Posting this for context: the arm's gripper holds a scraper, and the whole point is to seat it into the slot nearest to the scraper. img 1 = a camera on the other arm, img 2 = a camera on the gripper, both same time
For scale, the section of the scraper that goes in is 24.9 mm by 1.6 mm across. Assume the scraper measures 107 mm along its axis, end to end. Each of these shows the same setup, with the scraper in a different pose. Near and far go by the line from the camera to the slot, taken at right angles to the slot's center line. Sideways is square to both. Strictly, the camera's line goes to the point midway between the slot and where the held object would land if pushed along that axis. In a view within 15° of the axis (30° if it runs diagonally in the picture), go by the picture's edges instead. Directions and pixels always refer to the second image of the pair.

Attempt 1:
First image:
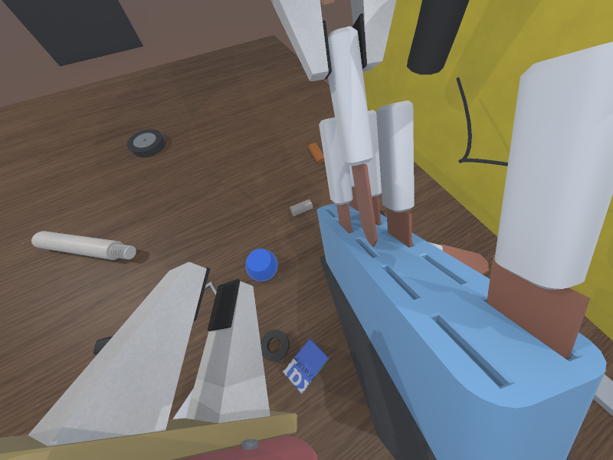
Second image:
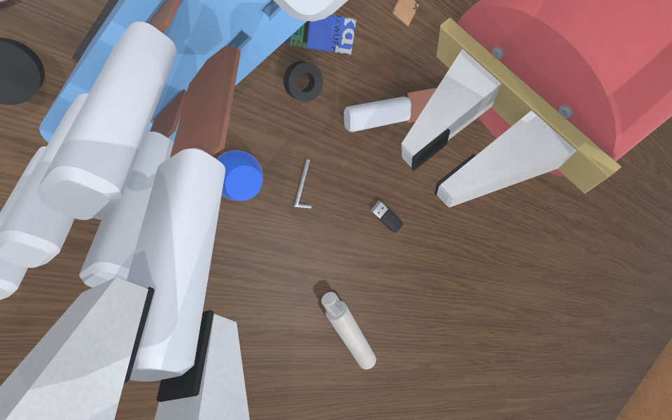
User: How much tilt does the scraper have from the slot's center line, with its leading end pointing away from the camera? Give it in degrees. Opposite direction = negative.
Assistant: -1.8
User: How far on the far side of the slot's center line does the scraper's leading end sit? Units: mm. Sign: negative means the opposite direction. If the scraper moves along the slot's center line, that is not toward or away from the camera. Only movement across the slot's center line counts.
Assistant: -2.2
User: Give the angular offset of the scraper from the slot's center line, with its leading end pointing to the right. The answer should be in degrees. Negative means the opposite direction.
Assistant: -2.3

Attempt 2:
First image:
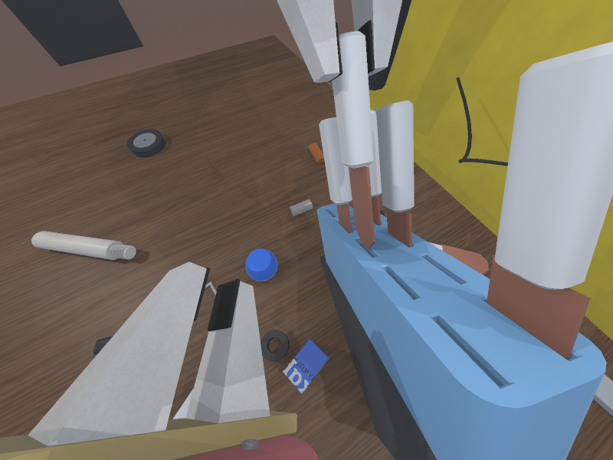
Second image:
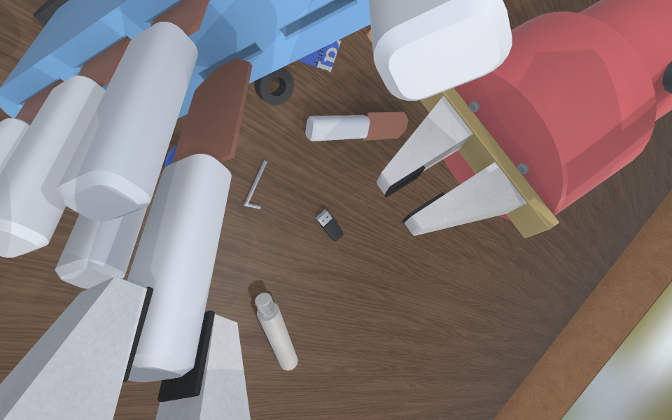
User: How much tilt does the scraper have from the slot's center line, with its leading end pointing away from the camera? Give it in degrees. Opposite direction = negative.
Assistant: 0.2
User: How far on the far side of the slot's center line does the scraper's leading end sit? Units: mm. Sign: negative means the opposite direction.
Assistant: 0.5
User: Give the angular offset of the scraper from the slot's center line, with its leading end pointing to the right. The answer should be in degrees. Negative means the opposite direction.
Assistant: 0.3

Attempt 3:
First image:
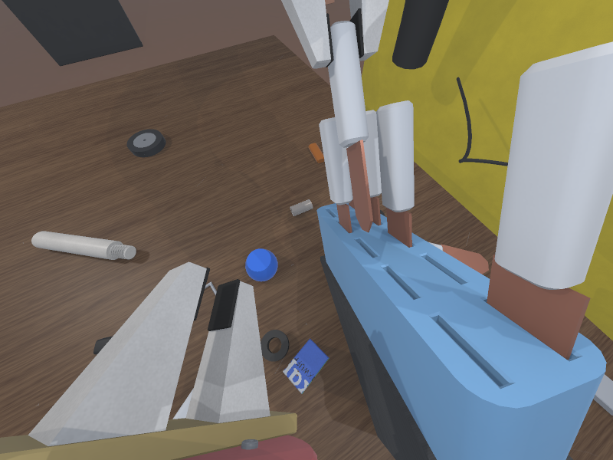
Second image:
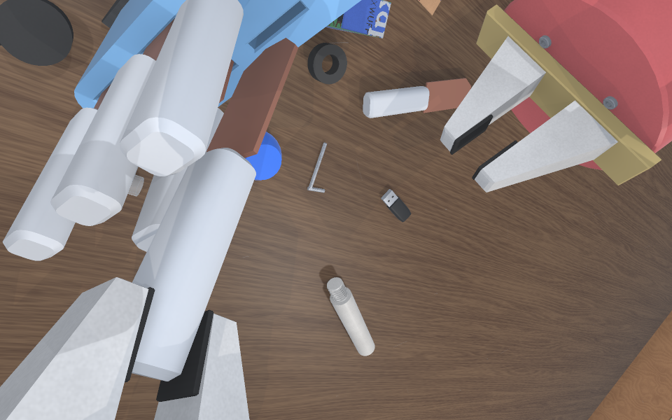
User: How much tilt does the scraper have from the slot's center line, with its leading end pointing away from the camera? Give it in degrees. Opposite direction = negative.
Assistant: -8.0
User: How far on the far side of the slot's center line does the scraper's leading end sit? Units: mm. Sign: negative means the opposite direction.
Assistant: -1.6
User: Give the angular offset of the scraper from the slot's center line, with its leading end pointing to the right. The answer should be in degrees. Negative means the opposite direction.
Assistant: 8.9

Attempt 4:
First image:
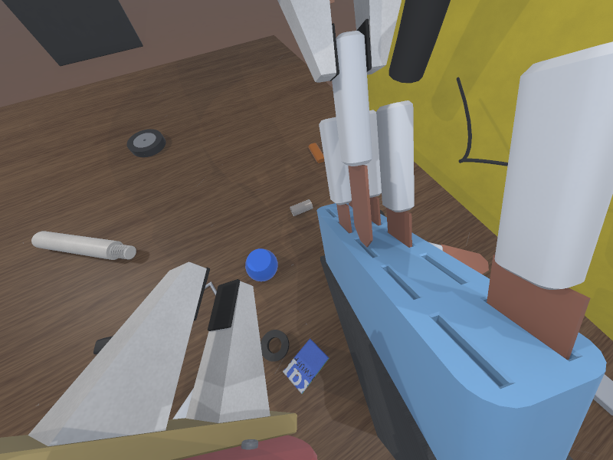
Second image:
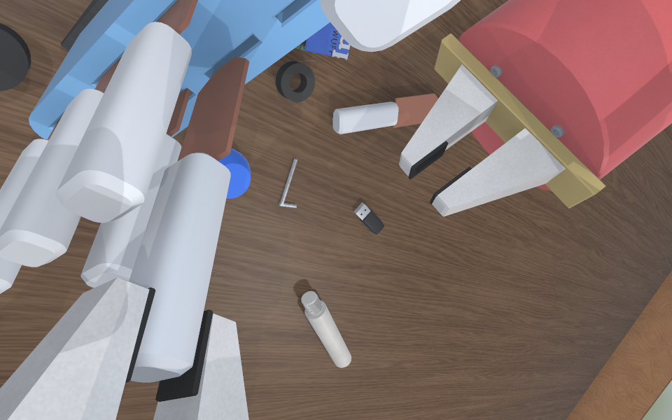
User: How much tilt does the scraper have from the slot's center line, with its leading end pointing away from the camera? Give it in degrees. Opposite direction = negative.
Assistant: 0.2
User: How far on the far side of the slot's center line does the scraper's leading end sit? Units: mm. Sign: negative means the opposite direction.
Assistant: 1.9
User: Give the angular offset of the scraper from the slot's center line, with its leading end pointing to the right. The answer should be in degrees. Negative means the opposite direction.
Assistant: 0.7

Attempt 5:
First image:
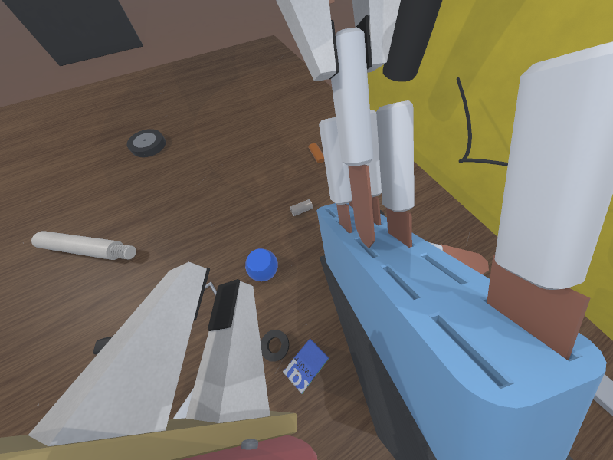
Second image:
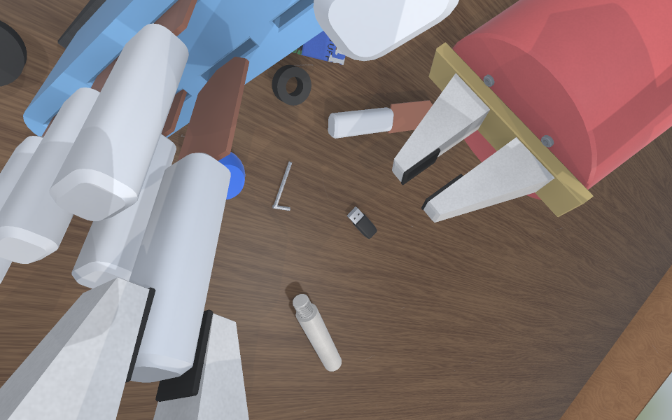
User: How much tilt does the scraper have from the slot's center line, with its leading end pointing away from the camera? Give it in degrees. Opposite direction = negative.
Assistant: 0.0
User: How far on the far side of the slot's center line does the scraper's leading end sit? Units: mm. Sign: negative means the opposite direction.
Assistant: 0.0
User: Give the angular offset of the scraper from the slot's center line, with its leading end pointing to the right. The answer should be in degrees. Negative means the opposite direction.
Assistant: 0.0
